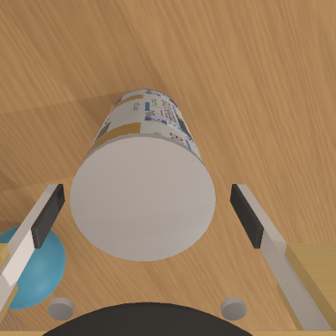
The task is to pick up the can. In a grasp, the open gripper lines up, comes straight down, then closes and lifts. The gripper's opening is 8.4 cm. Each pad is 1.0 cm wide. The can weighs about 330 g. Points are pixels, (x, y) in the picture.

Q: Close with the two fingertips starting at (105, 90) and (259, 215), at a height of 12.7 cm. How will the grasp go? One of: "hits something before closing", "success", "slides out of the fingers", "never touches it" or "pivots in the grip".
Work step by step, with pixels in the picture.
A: Way in: clear.
Between the pads: nothing. They close 0.5 cm short of it.
Answer: never touches it
